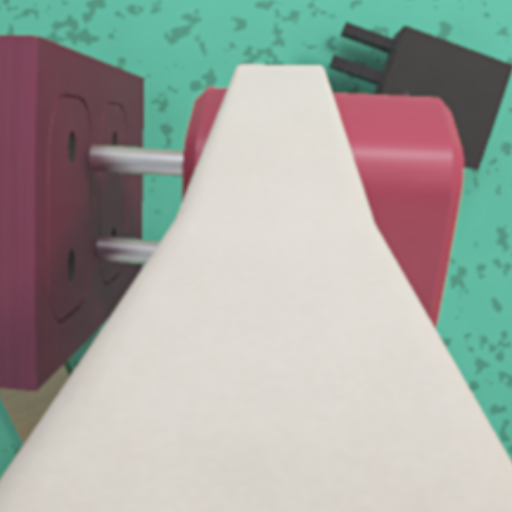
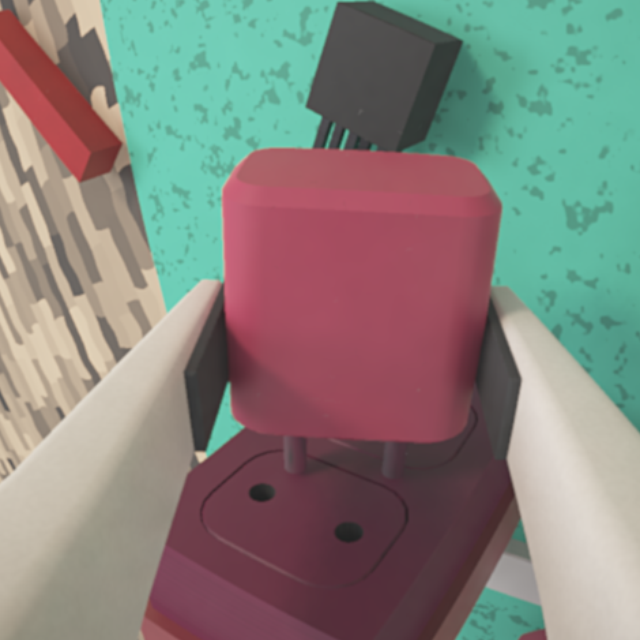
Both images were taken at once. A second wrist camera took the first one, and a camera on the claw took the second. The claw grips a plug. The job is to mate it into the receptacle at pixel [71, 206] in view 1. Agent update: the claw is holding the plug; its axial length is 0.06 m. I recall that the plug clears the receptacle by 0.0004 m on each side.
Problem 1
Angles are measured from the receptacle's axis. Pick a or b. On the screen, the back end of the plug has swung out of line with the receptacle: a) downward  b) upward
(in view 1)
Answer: a
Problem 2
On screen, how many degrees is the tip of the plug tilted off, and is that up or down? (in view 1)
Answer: 2°, up
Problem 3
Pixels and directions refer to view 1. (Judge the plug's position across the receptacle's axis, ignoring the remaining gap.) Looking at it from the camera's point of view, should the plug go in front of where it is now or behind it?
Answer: front
